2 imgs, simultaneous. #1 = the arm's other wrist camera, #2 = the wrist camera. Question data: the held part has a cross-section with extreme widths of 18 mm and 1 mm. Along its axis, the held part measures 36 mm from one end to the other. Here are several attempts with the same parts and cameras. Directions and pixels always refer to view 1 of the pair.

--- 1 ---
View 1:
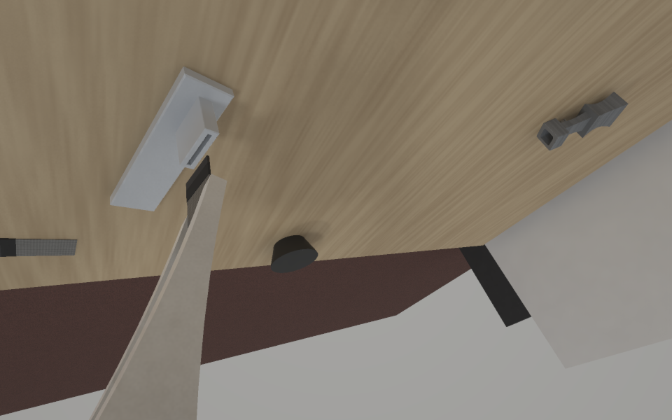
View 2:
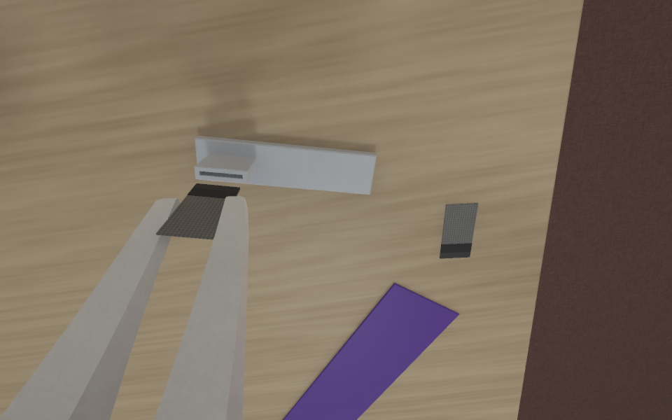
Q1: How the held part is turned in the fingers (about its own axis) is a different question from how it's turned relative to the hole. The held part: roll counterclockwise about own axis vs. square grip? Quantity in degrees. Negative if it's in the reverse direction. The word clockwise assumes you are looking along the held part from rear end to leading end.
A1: -7.2

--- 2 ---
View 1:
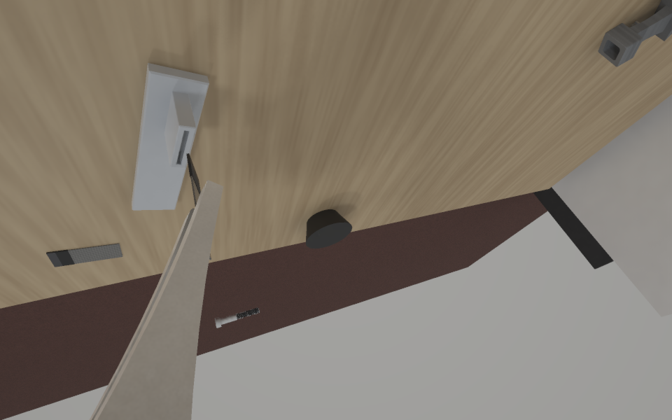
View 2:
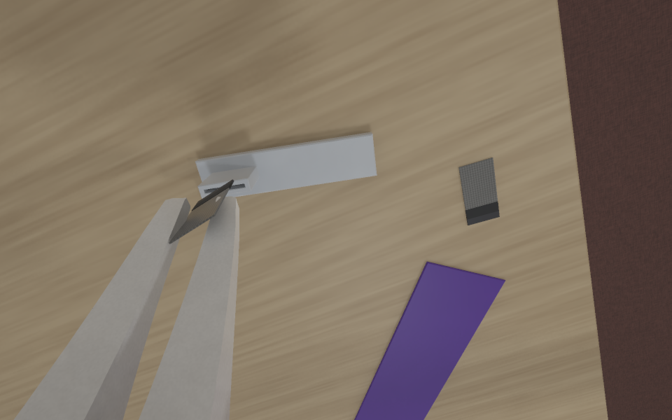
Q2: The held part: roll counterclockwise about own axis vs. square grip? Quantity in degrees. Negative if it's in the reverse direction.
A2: 29.6

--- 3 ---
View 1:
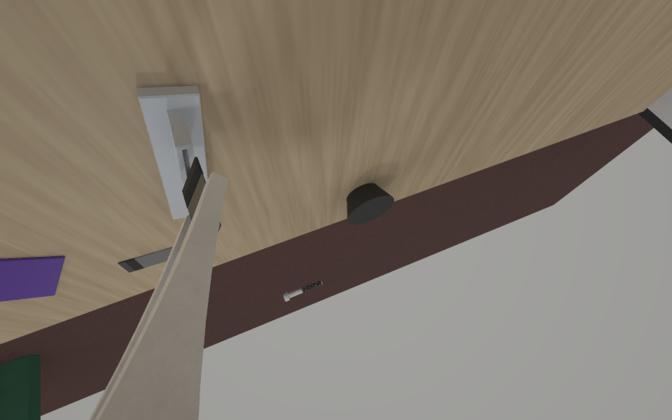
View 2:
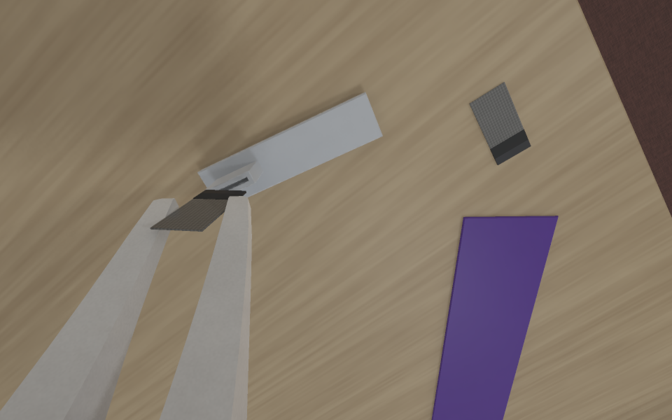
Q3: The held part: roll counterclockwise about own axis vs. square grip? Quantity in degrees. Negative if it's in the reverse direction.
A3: 0.2

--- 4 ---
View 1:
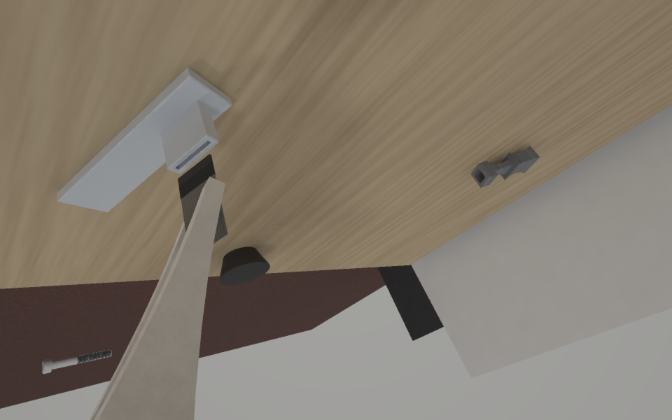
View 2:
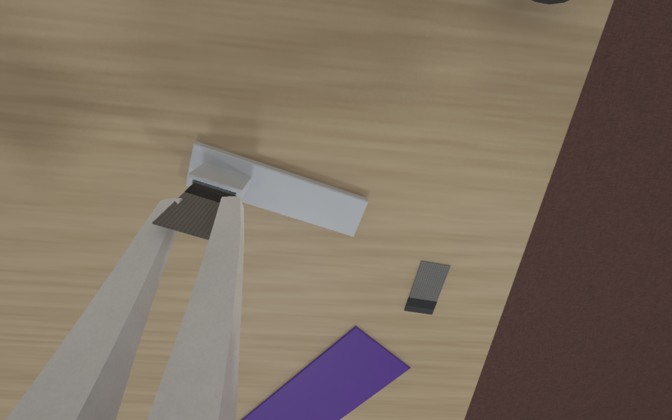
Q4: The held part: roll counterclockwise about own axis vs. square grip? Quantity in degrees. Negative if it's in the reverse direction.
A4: -21.7

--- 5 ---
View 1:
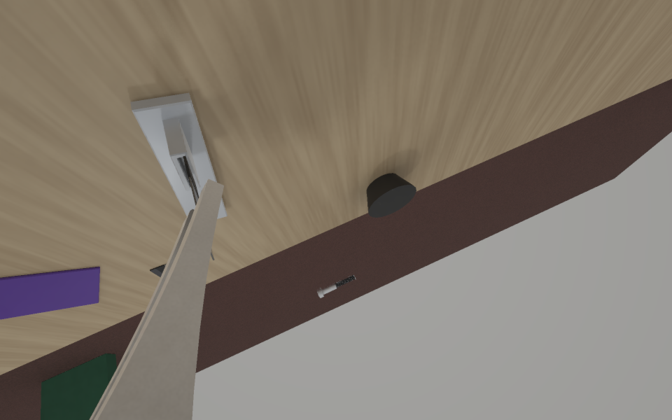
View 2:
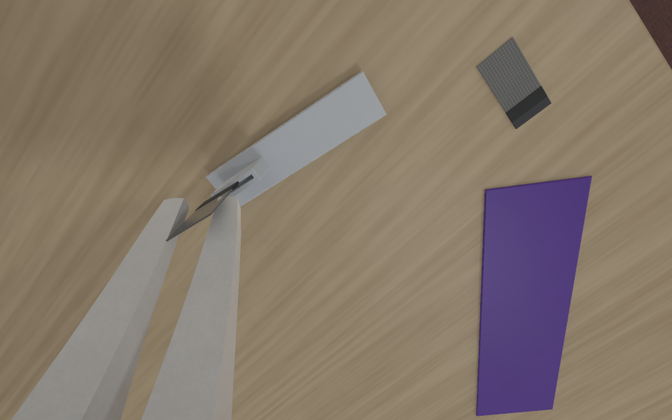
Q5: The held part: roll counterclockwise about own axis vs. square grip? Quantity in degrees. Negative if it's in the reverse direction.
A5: 29.3
